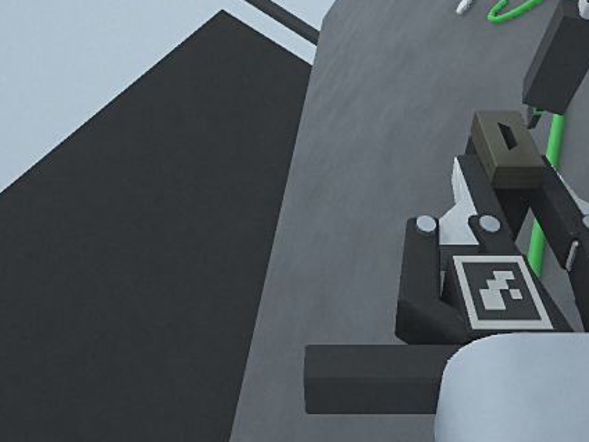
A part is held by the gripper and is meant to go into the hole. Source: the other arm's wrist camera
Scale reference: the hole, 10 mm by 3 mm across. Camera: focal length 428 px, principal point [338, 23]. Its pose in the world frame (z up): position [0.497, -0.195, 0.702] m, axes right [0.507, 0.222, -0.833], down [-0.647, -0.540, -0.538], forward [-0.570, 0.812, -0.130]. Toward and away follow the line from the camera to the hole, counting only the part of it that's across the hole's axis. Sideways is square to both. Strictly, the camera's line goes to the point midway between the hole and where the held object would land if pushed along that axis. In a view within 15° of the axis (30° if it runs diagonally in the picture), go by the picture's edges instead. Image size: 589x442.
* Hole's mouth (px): [508, 135]
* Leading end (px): [530, 120]
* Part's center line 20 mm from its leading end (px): [558, 64]
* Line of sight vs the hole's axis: 45.8 degrees
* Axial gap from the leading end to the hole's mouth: 5.7 mm
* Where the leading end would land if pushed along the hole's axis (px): [525, 135]
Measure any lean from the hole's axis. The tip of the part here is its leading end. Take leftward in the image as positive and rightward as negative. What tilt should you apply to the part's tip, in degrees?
-5.1°
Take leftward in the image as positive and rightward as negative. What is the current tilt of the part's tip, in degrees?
5.1°
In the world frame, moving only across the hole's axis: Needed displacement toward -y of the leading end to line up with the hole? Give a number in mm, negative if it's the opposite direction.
1.4
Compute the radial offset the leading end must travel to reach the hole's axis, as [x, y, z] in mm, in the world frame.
[-2.4, -1.4, 4.0]
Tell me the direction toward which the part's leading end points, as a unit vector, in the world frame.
[-0.90, -0.02, -0.43]
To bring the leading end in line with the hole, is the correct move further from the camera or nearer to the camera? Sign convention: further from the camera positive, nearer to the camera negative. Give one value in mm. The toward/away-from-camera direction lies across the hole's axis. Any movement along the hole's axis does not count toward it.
-2.8
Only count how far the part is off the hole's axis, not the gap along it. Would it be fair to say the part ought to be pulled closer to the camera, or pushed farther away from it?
pulled
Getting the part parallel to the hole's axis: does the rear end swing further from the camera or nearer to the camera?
Nearer
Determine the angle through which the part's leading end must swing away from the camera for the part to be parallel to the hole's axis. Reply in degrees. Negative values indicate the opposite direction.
3.2
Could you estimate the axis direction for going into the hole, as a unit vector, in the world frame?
[-0.85, 0.00, -0.52]
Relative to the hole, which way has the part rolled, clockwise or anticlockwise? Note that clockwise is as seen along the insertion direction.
Clockwise
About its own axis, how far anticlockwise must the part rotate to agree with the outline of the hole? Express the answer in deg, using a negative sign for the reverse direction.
21.3
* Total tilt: 6.0 degrees
